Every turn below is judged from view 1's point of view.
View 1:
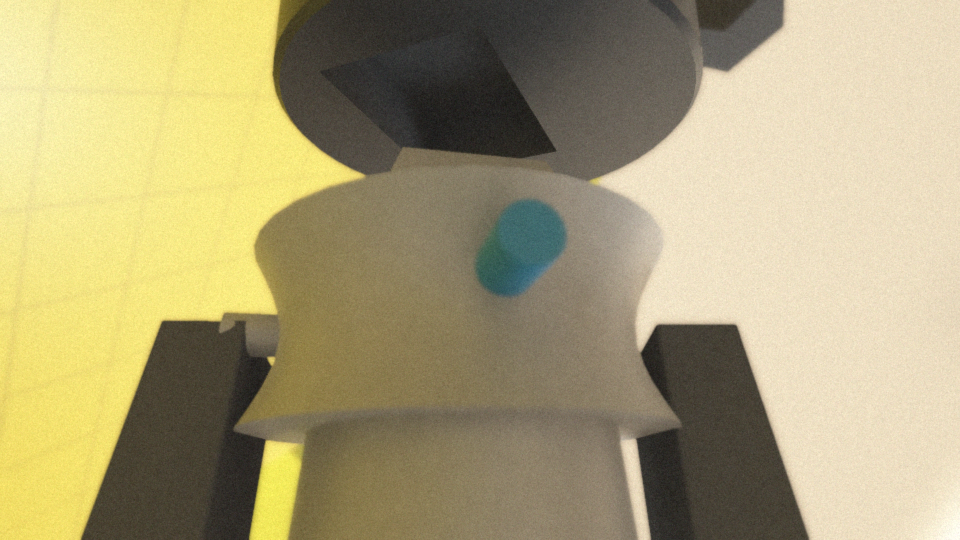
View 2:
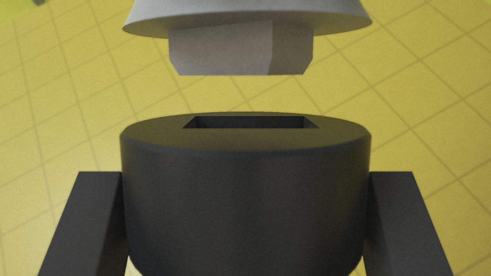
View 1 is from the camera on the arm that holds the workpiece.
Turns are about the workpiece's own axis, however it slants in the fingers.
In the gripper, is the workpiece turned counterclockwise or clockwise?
Clockwise
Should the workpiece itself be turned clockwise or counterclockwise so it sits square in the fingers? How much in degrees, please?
Counterclockwise, 10°
